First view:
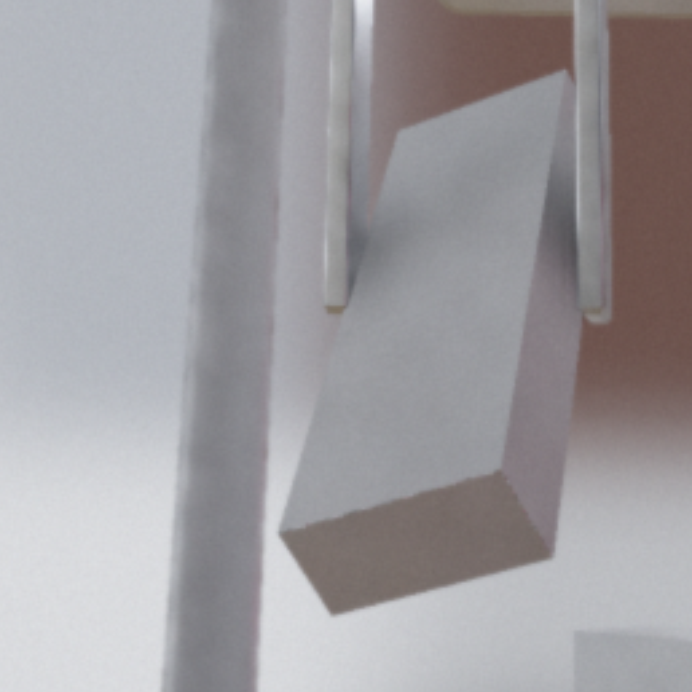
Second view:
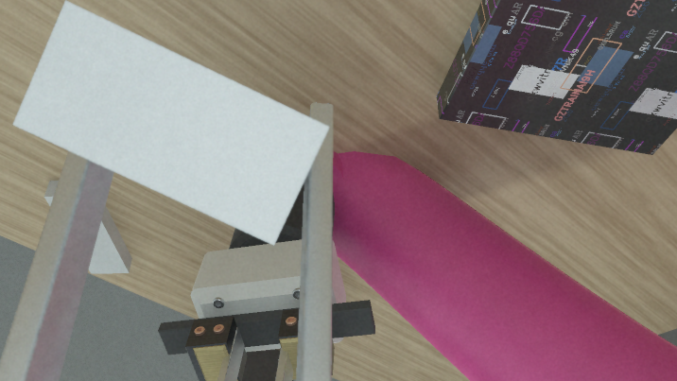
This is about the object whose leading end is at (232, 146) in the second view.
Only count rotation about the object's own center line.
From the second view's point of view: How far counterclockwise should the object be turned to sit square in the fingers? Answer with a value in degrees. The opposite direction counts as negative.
21
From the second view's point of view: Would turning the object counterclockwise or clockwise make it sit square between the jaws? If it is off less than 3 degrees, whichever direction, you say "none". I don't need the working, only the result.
Counterclockwise
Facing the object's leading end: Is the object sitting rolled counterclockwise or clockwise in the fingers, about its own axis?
Counterclockwise
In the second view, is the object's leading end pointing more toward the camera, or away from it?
Away
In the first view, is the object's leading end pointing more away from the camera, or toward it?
Toward
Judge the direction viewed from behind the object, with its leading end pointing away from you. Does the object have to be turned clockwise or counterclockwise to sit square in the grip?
Counterclockwise
